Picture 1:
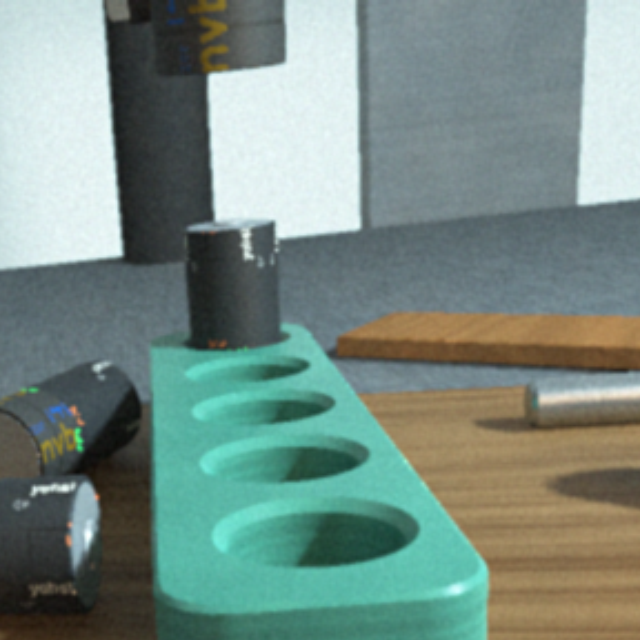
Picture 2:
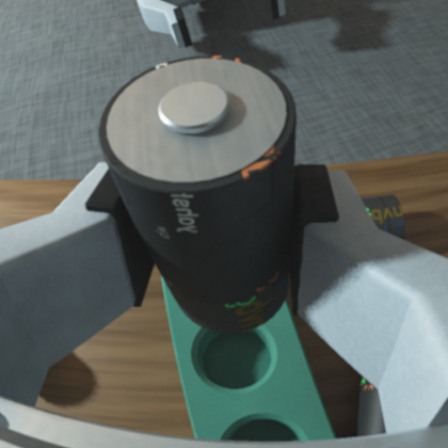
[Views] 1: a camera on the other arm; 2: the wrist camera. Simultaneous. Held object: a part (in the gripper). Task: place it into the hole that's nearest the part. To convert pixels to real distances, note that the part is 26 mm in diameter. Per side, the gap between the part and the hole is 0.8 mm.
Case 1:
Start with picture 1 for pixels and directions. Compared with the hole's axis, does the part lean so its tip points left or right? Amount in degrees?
Left, 1°

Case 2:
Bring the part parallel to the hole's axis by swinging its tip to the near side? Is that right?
Yes

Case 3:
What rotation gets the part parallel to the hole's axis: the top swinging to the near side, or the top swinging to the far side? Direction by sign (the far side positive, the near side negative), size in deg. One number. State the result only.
4

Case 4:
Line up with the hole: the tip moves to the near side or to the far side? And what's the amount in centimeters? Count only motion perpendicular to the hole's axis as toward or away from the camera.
Far side, 0.3 cm

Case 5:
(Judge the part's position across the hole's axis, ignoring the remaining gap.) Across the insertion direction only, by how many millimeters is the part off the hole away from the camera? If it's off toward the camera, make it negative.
-3 mm

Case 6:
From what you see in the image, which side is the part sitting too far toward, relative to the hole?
The left

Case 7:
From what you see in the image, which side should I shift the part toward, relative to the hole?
The right
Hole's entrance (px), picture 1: (263, 406)
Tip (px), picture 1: (220, 70)
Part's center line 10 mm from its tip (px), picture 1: (218, 15)
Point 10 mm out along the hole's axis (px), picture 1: (260, 361)
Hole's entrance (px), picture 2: (233, 353)
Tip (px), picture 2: (230, 279)
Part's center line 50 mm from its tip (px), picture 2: (194, 110)
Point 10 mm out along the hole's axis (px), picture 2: (231, 348)
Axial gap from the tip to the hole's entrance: 6.9 cm
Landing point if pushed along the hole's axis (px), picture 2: (246, 344)
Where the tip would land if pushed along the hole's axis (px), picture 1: (240, 411)
